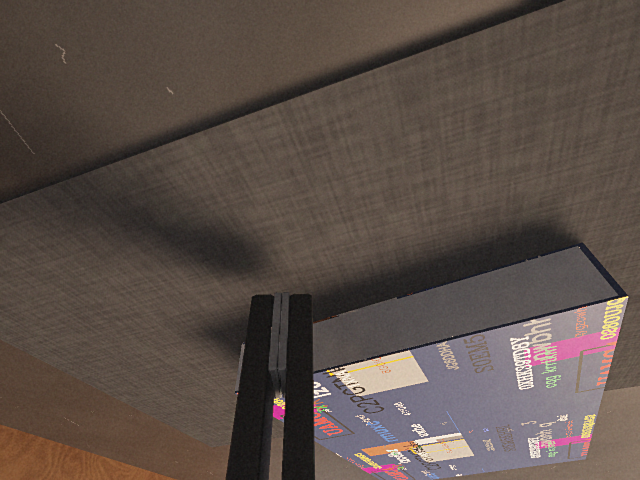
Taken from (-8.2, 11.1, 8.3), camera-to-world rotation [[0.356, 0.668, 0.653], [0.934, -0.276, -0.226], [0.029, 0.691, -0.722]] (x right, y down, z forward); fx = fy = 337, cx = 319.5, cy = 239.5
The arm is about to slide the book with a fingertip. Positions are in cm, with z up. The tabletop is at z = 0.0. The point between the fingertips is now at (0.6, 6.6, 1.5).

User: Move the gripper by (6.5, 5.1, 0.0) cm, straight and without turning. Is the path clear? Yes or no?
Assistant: No

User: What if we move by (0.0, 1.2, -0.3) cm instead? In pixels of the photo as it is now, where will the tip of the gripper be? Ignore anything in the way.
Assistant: (316, 293)

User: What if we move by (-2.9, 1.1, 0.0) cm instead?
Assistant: (275, 246)
